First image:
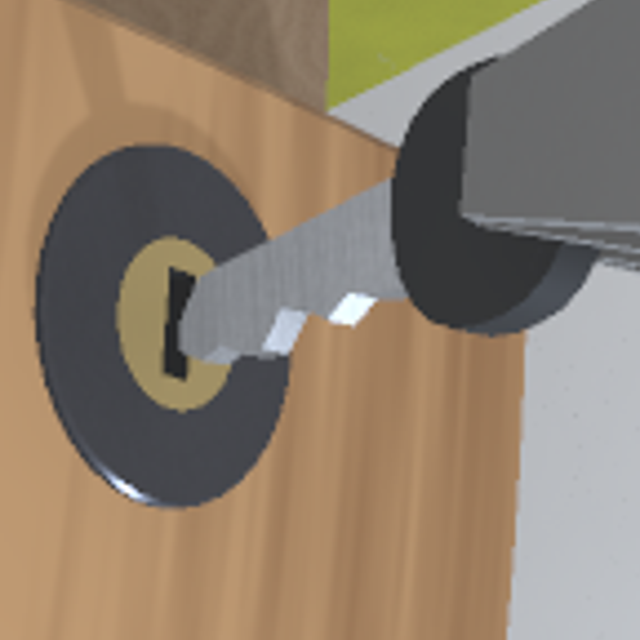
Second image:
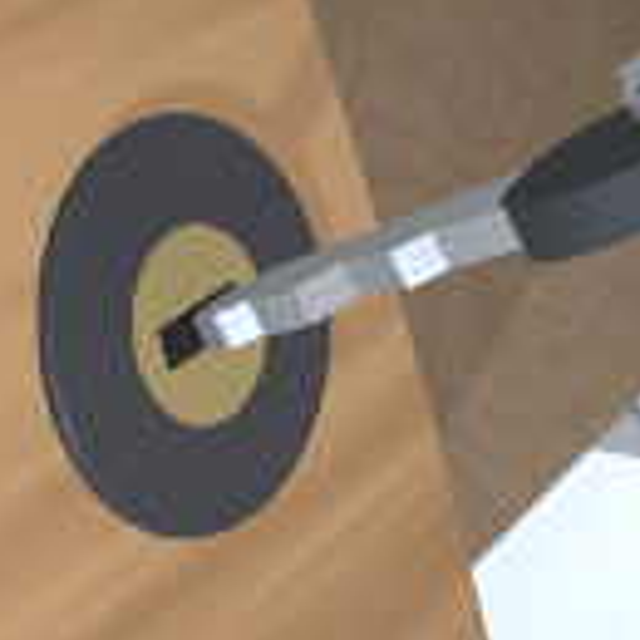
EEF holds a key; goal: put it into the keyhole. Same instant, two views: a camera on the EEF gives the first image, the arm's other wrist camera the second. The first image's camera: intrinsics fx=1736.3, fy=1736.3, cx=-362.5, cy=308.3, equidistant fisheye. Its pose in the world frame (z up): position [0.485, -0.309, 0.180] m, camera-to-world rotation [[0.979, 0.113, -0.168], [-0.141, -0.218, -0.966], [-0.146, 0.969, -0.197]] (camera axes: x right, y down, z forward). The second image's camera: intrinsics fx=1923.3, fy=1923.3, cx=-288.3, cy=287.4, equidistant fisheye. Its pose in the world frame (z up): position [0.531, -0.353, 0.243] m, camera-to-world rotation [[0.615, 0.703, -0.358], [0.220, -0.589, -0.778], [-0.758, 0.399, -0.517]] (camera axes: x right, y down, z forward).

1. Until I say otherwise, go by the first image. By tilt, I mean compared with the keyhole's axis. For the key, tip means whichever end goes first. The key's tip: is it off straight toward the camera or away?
Away, by 9.4°.

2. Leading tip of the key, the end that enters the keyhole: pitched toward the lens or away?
Away

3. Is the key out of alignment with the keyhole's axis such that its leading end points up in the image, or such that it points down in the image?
down

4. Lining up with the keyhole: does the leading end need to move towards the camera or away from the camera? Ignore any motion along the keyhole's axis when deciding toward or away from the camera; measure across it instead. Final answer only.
away

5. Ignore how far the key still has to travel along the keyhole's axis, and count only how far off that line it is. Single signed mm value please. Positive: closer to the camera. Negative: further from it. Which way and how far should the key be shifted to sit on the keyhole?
-1.0
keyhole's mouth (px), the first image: (178,323)
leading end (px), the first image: (193,339)
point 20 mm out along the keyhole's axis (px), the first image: (362,298)
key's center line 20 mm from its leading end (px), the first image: (344,269)
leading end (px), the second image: (210,326)
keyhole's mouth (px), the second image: (202,325)
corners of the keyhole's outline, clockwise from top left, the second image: (155,330), (233,278), (245,319), (169,372)
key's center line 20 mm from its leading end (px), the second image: (432,242)
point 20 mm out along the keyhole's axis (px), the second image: (422,316)
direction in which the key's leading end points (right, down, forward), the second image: [-0.55, 0.29, 0.78]
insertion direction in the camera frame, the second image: [-0.55, 0.04, 0.84]
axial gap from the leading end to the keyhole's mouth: 2.5 mm
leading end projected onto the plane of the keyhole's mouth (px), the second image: (185,327)
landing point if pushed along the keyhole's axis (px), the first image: (172,341)
